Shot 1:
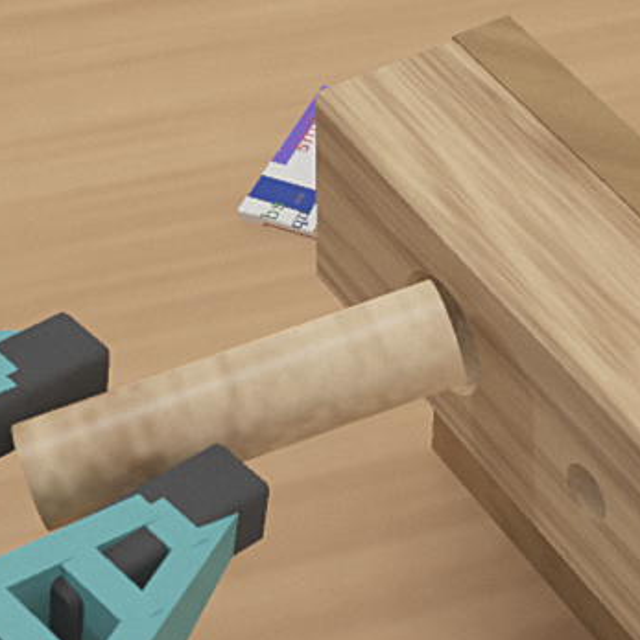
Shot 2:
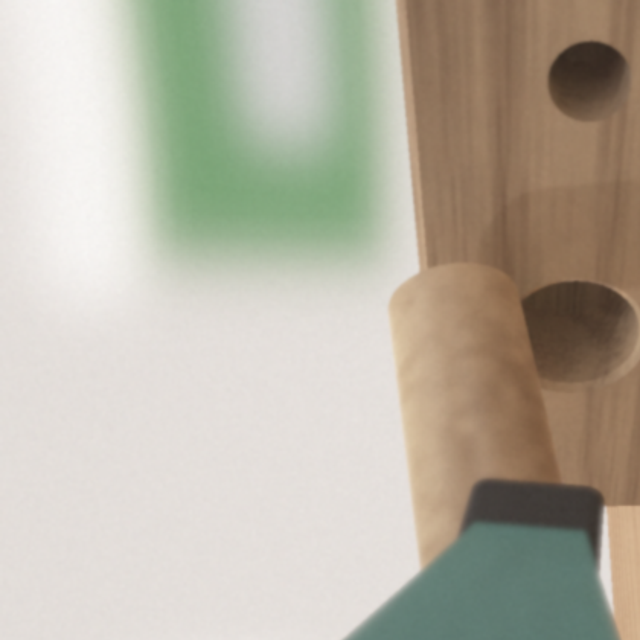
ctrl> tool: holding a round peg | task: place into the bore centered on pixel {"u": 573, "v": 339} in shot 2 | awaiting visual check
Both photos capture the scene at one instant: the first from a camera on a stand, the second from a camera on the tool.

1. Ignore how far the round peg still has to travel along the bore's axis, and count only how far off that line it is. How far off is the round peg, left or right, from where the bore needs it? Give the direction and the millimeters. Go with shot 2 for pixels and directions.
10.4 mm left

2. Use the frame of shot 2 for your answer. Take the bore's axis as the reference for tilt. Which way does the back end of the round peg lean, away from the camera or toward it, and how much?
Away from the camera, 14.9 degrees.

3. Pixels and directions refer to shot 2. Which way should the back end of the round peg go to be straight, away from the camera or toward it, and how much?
Toward the camera, 14.9 degrees.

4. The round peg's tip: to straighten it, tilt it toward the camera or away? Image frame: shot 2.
Away, by 14.9°.

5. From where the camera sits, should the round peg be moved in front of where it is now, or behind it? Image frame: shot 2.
behind

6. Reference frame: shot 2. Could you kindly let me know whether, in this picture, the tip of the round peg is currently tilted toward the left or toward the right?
The tip is tilted toward the left.

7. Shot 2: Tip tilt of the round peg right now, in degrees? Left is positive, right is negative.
+10.1°

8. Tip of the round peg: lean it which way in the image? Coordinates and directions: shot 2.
Right
